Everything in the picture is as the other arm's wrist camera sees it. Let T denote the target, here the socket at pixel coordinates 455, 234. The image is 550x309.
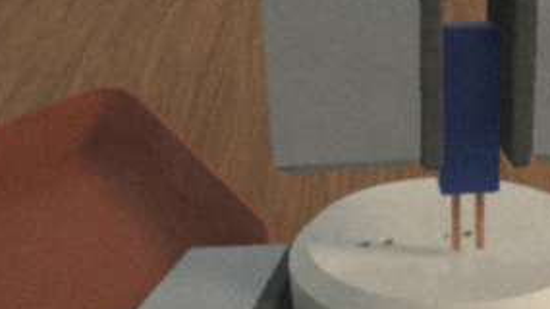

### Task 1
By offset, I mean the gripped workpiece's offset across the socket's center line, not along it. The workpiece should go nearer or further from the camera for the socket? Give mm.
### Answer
Further, 5 mm.

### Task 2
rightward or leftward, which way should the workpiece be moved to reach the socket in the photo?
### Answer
leftward

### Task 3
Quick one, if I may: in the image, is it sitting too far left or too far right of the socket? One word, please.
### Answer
right
